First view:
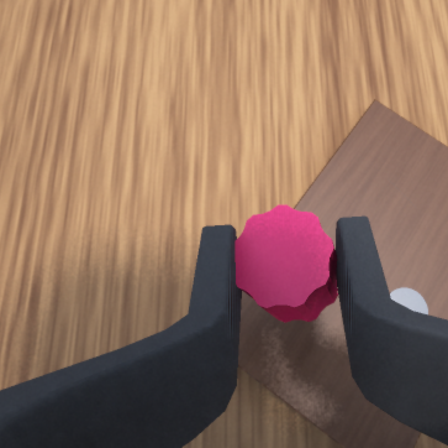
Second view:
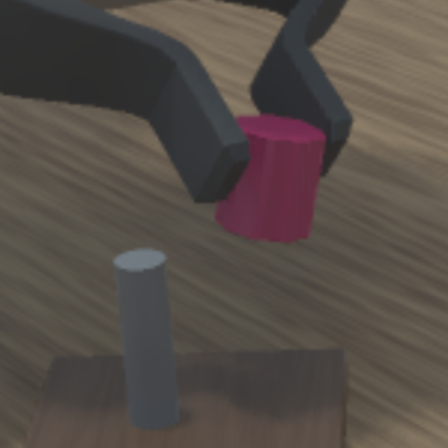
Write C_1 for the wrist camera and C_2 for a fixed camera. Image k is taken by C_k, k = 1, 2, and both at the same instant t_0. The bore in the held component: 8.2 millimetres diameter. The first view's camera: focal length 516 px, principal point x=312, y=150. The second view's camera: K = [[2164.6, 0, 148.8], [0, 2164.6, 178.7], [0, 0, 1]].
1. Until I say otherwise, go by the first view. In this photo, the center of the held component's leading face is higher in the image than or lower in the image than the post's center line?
higher
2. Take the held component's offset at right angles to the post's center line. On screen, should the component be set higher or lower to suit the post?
lower
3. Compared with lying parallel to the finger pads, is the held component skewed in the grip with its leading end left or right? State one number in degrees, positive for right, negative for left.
8
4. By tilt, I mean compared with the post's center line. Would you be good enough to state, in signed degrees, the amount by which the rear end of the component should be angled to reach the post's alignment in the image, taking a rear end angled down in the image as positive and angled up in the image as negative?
+2°
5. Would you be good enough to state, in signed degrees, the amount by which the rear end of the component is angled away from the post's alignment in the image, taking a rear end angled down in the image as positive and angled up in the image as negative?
-2°
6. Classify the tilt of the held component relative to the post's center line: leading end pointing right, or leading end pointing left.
right
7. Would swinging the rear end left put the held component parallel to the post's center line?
no
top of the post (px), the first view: x=406, y=311
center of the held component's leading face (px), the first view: x=297, y=277
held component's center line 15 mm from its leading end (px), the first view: x=282, y=256
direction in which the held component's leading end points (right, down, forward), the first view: [0.12, 0.42, 0.90]
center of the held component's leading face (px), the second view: x=262, y=227
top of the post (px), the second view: x=139, y=259
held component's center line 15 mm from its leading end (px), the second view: x=277, y=134
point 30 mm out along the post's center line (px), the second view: x=121, y=73
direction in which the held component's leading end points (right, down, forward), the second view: [-0.13, 0.95, 0.28]
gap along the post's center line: 1.8 mm
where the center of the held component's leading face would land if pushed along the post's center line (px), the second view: x=263, y=237
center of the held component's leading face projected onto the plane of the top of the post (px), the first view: x=296, y=279
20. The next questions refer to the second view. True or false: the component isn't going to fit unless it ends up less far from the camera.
True
